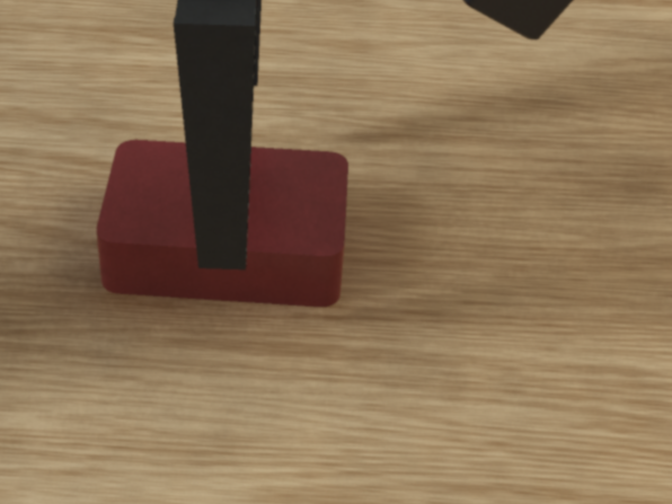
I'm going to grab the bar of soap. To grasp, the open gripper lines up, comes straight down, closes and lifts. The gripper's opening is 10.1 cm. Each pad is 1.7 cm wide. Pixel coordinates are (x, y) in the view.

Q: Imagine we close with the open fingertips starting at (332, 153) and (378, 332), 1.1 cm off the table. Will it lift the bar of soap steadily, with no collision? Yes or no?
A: No
